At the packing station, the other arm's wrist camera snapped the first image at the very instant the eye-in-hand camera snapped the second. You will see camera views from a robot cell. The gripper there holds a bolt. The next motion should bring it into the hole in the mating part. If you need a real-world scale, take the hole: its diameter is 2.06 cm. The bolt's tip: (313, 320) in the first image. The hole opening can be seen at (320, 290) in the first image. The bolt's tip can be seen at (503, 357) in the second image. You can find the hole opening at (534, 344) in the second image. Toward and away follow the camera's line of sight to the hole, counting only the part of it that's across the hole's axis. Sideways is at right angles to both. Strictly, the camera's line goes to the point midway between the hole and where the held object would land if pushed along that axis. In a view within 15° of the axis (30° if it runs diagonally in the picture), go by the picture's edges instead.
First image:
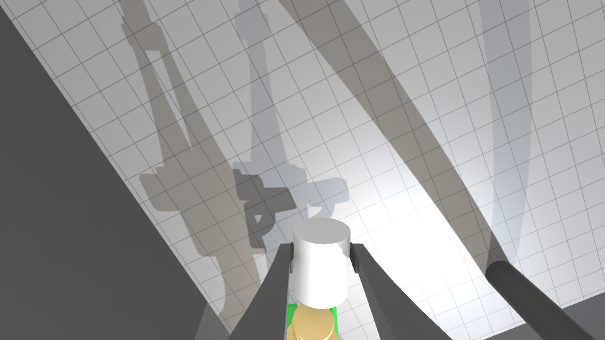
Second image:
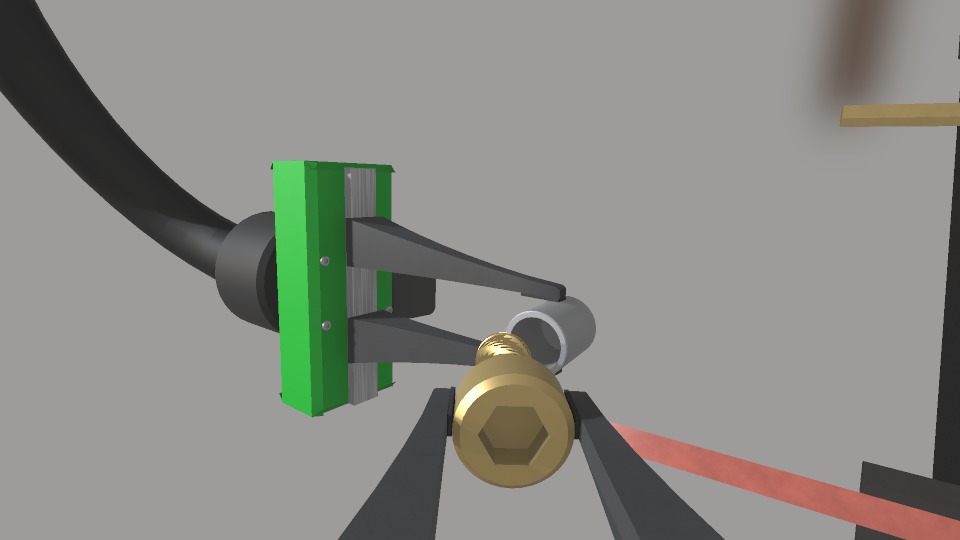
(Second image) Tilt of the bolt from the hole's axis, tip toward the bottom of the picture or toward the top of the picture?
up
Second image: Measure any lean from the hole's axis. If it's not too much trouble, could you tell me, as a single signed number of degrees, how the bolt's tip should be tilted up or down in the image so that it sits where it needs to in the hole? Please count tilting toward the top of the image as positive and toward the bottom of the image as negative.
-18°
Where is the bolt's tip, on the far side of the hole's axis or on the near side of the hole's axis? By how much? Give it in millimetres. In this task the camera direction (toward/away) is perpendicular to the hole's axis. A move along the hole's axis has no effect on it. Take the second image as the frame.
8.0 mm to the far side
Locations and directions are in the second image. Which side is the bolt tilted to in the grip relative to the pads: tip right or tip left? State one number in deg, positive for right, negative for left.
0
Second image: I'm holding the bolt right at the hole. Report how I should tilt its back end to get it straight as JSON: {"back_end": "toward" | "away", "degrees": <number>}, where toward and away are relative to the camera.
{"back_end": "away", "degrees": 26}
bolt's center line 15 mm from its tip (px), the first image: (312, 330)
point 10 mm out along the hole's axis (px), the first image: (320, 308)
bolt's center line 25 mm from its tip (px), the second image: (506, 385)
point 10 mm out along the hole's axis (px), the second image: (522, 352)
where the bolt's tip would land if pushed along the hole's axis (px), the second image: (516, 350)
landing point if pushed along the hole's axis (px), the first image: (313, 301)
